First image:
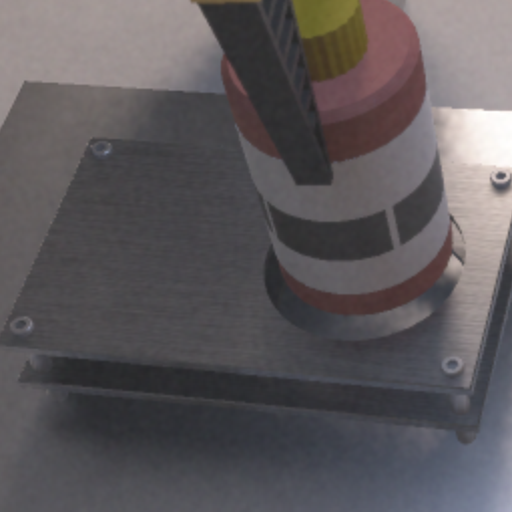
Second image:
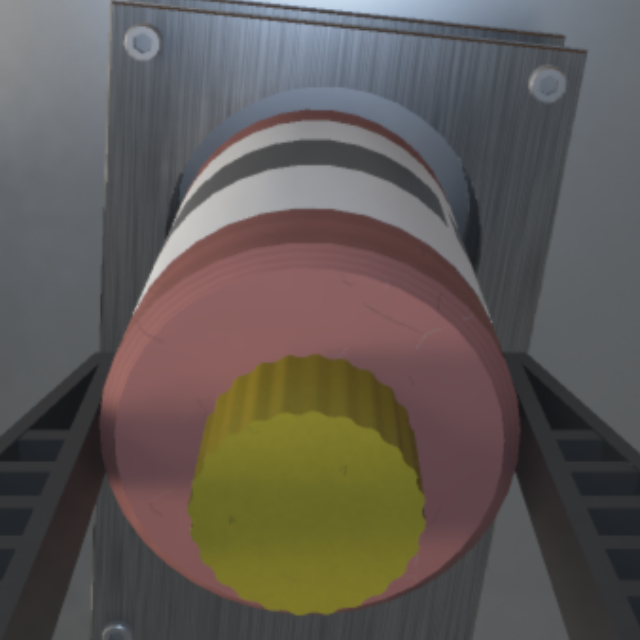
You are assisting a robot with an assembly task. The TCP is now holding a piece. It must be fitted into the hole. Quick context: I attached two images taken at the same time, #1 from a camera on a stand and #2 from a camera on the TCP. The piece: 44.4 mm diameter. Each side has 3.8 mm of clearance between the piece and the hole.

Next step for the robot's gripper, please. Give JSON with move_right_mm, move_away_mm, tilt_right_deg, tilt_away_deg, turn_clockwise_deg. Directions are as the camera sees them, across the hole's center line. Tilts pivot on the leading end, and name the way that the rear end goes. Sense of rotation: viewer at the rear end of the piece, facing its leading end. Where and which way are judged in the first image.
{"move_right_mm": -1.2, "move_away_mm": -0.9, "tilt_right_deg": 0, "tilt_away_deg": 0, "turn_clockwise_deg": 0}
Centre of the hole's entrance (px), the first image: (364, 260)
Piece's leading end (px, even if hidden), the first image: (367, 253)
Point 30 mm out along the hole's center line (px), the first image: (342, 176)
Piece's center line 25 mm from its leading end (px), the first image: (350, 182)
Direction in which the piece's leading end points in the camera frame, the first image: [0.08, 0.57, 0.82]
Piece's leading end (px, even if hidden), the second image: (315, 241)
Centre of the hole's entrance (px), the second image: (323, 244)
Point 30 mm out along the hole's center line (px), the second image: (324, 317)
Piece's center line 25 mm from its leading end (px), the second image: (314, 300)
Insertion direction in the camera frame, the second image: [0.01, -0.36, 0.93]
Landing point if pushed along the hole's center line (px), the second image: (315, 239)
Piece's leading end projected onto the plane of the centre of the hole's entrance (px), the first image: (368, 256)
